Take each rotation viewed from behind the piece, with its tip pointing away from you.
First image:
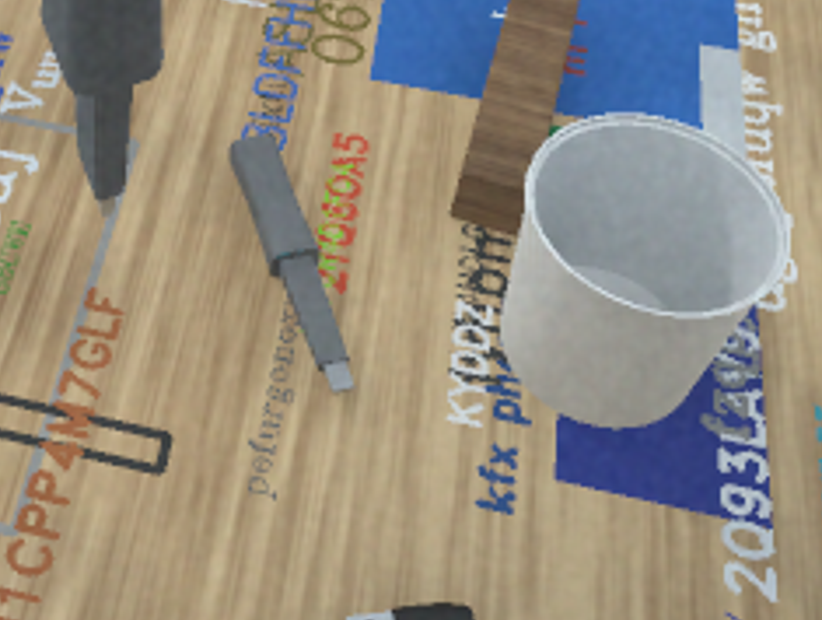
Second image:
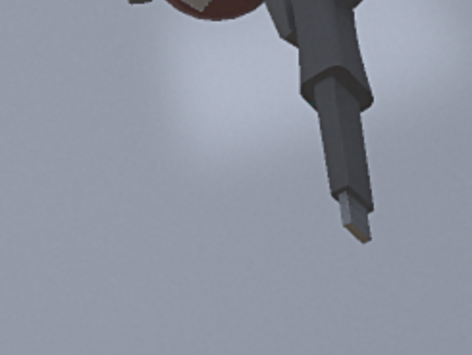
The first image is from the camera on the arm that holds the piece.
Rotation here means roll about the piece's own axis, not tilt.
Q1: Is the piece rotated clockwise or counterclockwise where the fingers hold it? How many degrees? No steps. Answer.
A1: counterclockwise, 14°
